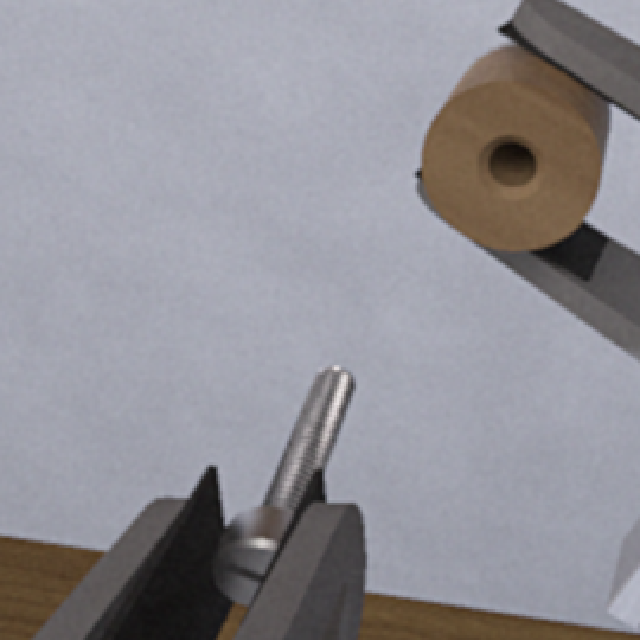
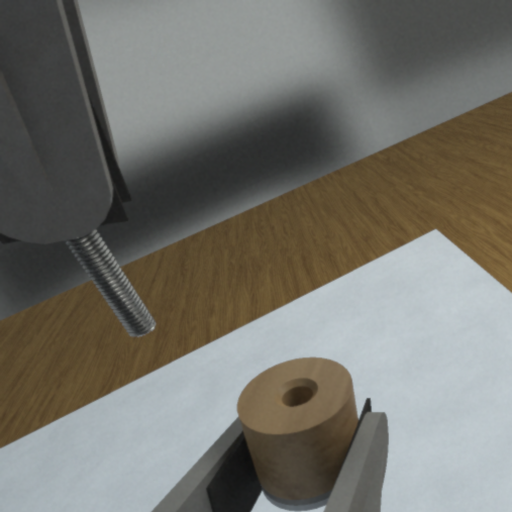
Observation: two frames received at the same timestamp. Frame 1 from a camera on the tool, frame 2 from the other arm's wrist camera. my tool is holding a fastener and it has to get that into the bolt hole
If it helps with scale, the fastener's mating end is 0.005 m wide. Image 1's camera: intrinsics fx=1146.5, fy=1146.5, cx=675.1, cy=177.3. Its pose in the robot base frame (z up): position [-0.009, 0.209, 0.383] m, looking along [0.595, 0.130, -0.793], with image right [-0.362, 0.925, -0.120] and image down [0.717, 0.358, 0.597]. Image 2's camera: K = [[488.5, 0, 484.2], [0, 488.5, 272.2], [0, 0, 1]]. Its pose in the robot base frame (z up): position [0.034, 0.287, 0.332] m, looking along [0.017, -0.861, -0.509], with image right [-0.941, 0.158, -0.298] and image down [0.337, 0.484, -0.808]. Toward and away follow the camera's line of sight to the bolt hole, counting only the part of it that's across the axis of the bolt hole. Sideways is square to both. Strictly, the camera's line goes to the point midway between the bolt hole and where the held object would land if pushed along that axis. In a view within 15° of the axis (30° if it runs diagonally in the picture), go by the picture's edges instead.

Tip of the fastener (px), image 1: (335, 381)
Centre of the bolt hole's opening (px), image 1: (511, 168)
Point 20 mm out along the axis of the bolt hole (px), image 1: (485, 231)
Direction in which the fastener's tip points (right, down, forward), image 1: [-0.01, -0.48, 0.88]
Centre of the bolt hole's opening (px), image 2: (296, 391)
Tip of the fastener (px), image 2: (143, 329)
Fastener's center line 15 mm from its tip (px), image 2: (102, 267)
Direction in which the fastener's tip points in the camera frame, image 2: [0.11, 0.82, 0.56]
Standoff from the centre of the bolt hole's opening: 11 mm
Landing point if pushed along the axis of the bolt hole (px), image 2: (160, 372)
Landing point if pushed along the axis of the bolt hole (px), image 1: (359, 337)
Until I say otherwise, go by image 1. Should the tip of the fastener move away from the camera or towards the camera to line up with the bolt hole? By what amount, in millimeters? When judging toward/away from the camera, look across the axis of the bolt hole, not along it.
Towards, 30 mm
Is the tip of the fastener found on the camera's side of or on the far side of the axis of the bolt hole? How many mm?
Far side, 30 mm
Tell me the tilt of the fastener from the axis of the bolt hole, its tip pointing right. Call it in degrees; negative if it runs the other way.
-4.7
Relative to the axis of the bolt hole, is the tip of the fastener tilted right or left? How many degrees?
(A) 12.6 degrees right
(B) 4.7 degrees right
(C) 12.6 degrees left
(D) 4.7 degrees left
D
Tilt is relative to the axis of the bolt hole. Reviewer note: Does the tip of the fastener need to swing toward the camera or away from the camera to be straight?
The tip needs to swing 7.4° away from the camera.
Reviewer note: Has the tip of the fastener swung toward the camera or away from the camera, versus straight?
The tip has swung 7.4° toward the camera.
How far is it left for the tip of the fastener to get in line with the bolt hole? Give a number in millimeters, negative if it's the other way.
-8
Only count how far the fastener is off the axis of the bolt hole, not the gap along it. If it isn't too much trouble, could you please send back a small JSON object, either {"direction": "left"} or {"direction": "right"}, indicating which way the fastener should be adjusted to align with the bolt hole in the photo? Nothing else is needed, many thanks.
{"direction": "right"}
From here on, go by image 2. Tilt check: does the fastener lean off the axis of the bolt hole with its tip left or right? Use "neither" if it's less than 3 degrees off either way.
Right
